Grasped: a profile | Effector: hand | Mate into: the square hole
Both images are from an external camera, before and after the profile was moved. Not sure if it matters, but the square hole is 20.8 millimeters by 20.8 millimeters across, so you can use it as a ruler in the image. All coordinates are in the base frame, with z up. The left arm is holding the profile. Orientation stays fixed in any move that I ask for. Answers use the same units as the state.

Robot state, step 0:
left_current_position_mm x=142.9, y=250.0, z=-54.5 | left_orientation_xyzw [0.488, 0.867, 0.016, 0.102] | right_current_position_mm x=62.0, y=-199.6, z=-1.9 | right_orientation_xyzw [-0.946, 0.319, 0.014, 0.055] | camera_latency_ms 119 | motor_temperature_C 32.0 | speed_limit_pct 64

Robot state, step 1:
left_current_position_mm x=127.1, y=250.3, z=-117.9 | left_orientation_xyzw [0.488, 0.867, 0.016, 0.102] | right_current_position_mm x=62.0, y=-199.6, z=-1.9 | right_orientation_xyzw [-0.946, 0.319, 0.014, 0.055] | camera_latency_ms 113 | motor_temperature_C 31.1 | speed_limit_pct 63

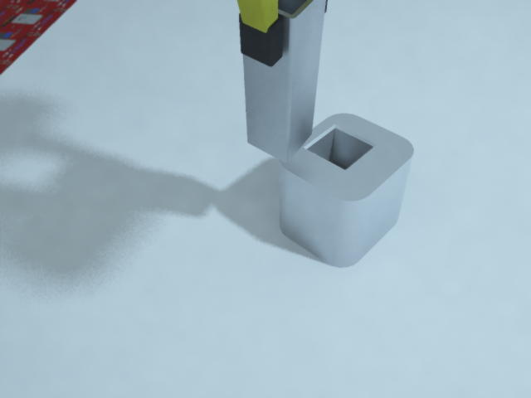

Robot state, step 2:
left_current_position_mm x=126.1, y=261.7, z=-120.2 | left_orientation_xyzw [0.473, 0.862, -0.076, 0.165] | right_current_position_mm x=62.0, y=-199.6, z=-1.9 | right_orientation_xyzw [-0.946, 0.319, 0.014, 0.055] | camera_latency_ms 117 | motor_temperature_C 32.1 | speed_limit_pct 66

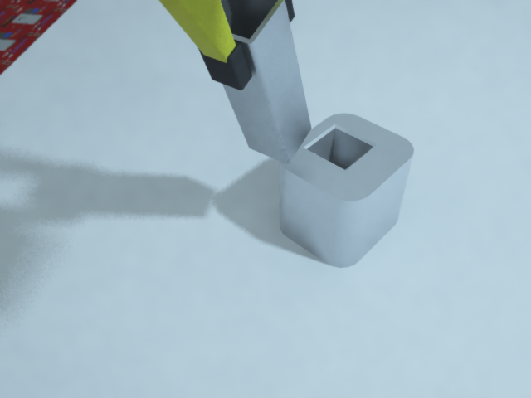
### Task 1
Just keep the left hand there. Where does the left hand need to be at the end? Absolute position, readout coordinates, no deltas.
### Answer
x=126.1, y=261.7, z=-120.2

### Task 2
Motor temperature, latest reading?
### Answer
32.1 C
